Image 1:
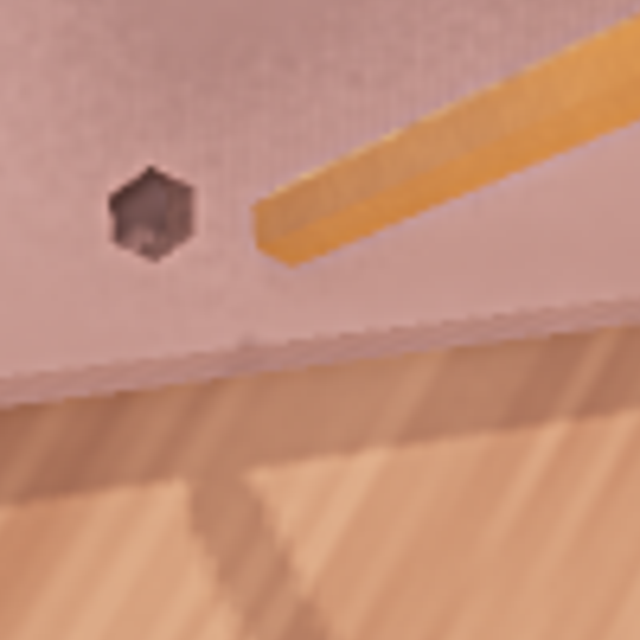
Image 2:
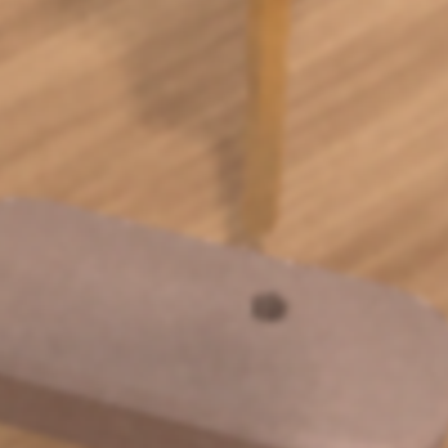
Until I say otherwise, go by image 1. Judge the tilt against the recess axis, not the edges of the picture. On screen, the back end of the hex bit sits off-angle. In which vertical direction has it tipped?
Up

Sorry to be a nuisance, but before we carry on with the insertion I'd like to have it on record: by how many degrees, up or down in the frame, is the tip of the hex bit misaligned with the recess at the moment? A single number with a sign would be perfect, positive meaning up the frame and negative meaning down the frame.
-13°

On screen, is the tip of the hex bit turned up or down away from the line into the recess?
down

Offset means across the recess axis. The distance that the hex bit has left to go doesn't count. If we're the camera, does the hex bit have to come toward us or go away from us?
toward us
